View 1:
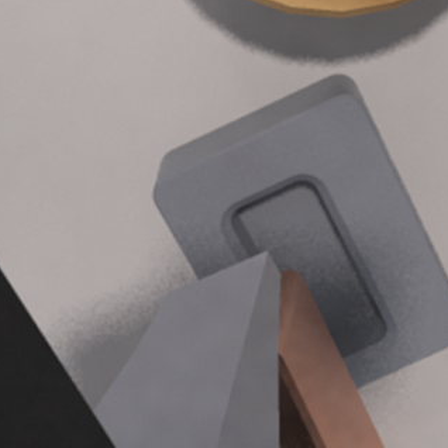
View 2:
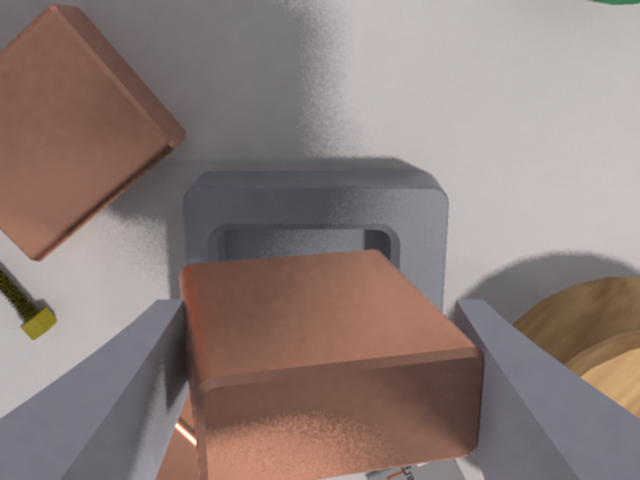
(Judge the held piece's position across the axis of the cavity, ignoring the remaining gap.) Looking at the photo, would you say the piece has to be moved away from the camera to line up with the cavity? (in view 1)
No
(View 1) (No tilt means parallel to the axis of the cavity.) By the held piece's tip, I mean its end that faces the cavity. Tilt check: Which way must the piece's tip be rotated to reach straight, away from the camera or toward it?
The tip must be rotated 13° toward the camera.
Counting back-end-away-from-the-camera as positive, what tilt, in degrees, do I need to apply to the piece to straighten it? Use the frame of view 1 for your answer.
13 degrees
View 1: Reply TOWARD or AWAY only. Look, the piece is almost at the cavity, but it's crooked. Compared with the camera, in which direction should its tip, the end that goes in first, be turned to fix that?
TOWARD
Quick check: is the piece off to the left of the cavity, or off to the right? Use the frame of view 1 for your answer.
It's off to the left.
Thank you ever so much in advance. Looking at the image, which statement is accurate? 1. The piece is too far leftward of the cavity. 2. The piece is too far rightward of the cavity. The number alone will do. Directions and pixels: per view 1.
1
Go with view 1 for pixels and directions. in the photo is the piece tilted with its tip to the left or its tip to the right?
right
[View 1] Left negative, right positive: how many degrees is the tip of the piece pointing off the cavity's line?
5°
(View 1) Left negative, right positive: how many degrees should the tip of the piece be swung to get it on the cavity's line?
-5°
